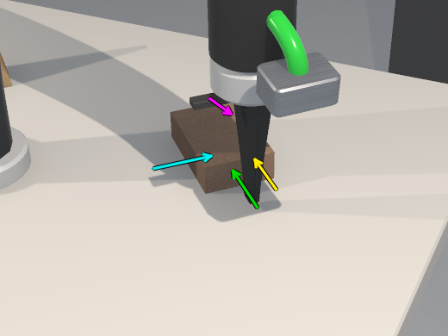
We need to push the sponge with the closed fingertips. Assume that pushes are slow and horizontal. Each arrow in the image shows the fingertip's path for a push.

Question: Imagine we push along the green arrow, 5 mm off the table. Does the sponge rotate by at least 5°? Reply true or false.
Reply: false
